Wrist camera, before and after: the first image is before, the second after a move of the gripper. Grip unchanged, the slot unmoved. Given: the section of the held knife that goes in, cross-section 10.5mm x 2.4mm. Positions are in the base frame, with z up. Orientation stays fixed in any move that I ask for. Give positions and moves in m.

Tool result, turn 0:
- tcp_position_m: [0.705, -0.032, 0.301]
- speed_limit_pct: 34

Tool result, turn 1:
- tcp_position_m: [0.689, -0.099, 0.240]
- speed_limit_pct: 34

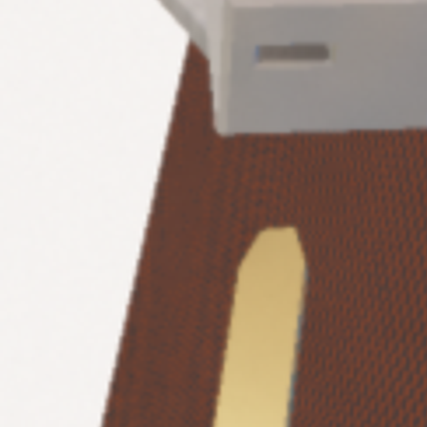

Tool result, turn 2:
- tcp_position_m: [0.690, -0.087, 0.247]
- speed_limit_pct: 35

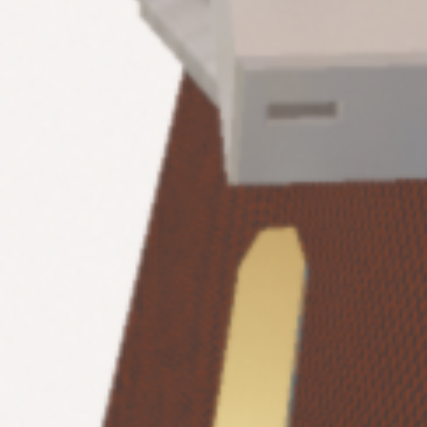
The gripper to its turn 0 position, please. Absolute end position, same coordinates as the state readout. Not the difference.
[0.705, -0.032, 0.301]
